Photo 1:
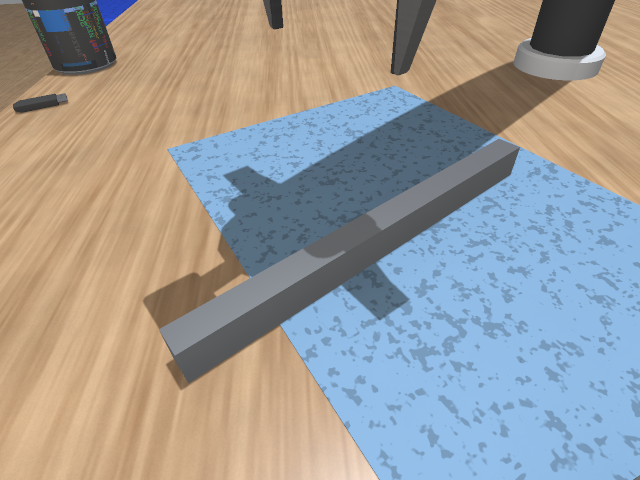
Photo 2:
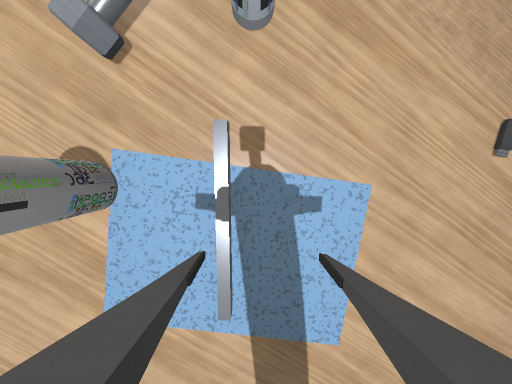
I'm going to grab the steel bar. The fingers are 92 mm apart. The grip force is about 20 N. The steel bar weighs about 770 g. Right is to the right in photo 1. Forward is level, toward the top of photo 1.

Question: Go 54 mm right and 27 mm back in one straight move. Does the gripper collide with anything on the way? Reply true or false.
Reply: false
